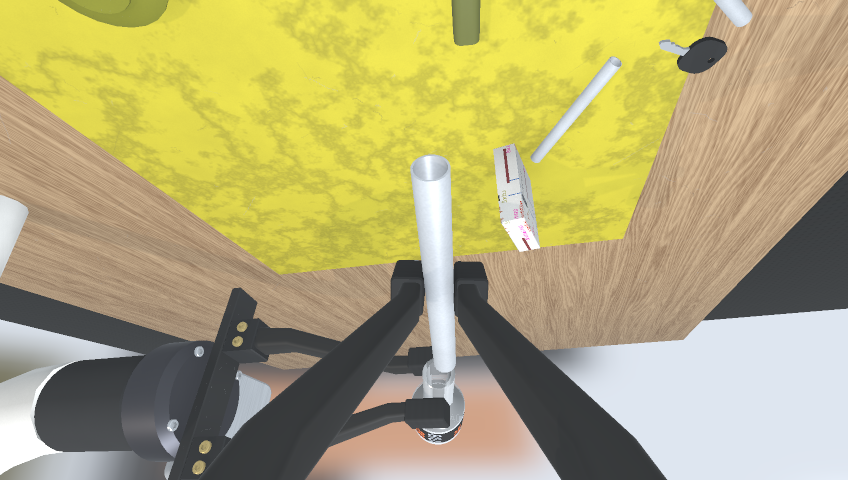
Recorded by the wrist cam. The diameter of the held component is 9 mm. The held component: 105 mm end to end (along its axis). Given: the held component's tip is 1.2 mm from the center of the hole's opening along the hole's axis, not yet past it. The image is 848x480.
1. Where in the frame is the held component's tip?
(444, 362)
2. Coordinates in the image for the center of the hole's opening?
(438, 372)
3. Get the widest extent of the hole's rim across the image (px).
24 px
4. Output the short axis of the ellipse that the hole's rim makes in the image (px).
24 px
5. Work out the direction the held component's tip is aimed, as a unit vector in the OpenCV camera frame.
[0.07, 0.63, 0.78]
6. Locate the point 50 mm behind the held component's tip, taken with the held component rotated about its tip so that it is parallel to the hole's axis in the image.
(448, 302)
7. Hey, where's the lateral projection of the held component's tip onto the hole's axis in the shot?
(438, 371)
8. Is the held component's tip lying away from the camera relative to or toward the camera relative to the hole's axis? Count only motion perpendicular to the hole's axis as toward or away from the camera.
Away
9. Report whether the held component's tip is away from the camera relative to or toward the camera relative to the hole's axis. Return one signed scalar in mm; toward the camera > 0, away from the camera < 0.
-4
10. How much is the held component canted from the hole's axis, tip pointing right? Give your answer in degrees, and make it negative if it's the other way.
3
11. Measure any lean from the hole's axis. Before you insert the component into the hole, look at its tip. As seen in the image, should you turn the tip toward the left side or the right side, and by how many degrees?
The left side, 3 degrees
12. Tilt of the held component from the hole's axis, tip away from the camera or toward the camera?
Toward
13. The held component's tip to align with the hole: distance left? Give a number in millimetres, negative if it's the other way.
2
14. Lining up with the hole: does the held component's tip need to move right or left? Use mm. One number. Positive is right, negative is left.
-2
